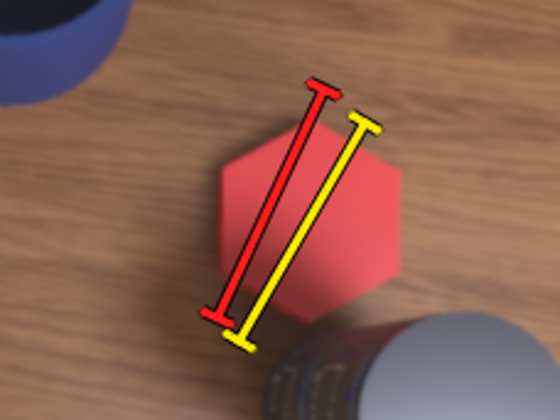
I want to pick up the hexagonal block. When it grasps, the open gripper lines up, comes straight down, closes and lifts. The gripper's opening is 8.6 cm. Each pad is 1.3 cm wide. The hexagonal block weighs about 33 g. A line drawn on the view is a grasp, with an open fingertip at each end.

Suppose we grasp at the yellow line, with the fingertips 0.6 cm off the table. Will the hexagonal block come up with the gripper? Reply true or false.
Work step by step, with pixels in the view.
Open fingertips: (239, 341) and (365, 122)
Way in: clear.
The fingers overlap it by 0.6 cm from their tips.
Width at the pads: 5.8 cm
Once gripped, the pads press on it head-on.
Weight: about 33 g
Center of mass: (307, 222), 0.0 cm horizontally from the middle of where it's gripped
The pads can hold that.
Answer: true
